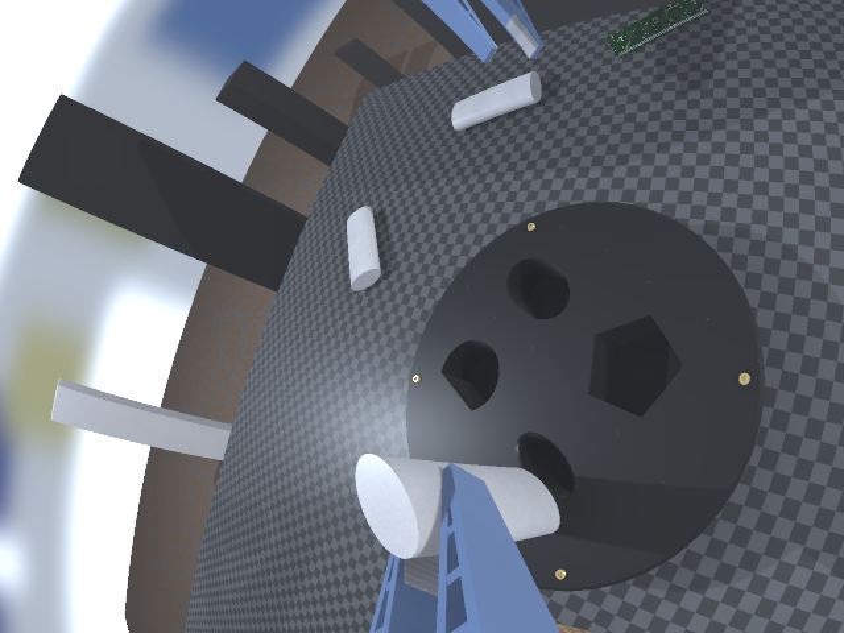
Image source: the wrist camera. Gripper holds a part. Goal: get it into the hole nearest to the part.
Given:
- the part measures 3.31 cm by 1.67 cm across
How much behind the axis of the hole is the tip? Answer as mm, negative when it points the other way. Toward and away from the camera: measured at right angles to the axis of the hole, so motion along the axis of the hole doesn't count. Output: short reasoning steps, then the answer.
Tip at (531, 500), hole at (544, 465)
Gap along the axis ≈ 4.2 mm
Pushed straight in, it lands at (536, 499)
Its miss has a component of 7.0 px away from the viewer
Scale that way ≈ 2.17 px/mm
Offset = 7.0 / 2.17 = 3.2 mm
Final answer: 3.2

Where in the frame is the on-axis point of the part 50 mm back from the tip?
(452, 504)

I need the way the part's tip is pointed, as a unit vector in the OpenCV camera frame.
[0.68, 0.31, 0.67]

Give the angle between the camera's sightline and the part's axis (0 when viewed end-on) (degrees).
29°

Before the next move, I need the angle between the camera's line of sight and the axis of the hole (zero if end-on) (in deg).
27°
